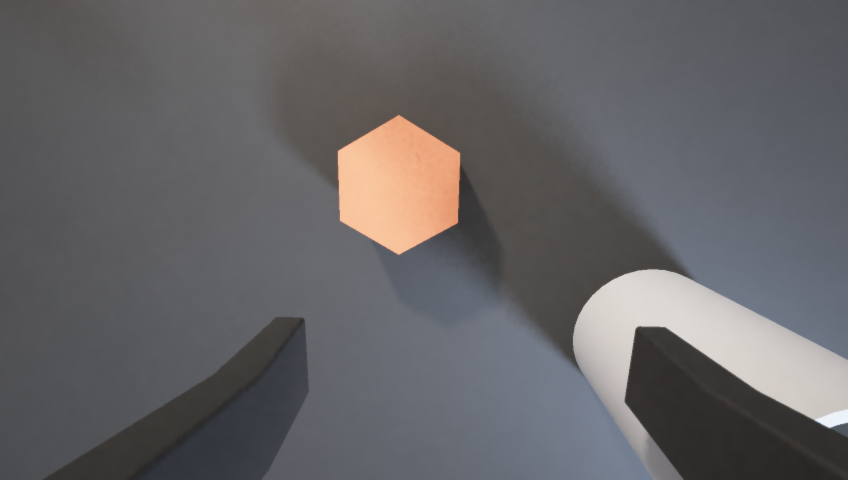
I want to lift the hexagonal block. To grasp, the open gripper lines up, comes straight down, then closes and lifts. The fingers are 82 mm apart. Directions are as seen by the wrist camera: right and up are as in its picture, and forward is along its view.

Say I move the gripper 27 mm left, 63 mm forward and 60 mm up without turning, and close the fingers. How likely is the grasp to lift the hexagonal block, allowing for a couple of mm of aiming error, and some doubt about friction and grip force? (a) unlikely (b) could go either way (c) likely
c
